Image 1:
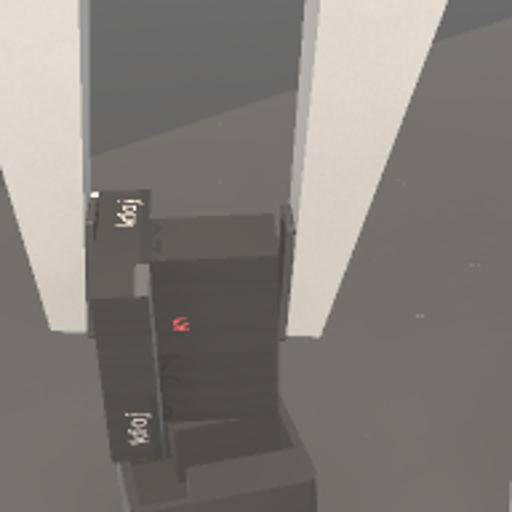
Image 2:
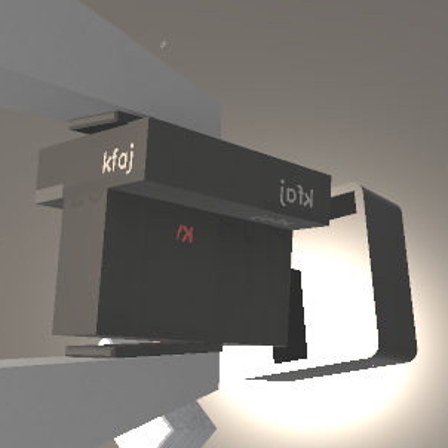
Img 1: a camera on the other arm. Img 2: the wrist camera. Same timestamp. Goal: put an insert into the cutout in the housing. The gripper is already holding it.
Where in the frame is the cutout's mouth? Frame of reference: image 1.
[209, 443]
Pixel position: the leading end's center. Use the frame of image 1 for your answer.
[196, 398]
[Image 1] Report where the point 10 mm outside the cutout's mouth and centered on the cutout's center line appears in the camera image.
[206, 407]
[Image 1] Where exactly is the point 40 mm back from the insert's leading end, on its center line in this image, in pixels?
[187, 258]
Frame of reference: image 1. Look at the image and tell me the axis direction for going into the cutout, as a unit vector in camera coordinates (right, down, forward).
[0.03, 0.89, 0.46]
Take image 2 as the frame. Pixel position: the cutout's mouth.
[294, 282]
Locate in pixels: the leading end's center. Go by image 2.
[268, 265]
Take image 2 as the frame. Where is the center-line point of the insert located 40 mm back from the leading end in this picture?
[108, 237]
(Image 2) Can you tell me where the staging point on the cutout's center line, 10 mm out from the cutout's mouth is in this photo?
[270, 276]
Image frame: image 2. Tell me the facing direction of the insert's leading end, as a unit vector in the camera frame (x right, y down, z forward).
[0.61, 0.11, 0.78]
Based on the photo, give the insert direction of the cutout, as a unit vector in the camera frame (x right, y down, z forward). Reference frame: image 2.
[0.44, 0.15, 0.89]
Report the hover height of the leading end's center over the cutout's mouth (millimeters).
12 mm
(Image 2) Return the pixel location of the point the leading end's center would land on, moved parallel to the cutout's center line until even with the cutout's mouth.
[298, 273]
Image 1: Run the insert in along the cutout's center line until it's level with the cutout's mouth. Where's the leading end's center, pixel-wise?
[199, 441]
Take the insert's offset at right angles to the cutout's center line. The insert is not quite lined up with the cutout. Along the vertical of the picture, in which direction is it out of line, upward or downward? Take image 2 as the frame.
Upward
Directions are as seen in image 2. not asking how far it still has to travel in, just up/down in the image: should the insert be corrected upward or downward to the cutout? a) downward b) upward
a
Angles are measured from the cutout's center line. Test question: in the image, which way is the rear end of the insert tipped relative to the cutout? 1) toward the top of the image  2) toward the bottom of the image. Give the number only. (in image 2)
2
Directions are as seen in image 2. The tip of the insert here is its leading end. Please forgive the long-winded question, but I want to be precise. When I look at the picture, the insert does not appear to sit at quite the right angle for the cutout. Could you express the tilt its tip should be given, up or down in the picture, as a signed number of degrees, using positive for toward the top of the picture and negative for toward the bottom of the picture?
-4°
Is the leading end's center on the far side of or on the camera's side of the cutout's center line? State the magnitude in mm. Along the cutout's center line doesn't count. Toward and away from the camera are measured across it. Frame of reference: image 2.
0 mm
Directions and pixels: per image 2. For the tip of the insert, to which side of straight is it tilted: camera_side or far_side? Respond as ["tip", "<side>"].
["tip", "camera_side"]
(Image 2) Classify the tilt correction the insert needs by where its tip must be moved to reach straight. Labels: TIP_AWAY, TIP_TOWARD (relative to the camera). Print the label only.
TIP_AWAY
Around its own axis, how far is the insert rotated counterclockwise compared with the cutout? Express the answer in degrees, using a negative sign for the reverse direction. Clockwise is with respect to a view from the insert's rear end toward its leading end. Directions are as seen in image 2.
-10
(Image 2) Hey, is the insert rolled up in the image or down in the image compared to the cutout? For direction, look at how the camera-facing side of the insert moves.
Down
